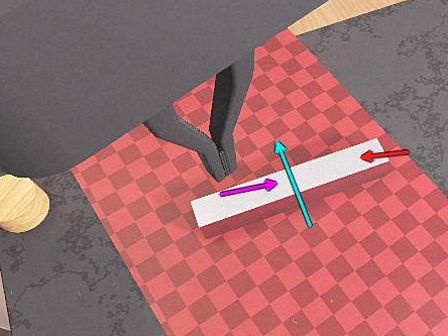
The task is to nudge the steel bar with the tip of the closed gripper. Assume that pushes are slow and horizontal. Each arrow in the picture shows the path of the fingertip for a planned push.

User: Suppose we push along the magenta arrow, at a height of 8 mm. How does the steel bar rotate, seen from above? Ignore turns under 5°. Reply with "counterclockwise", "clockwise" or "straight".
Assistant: straight
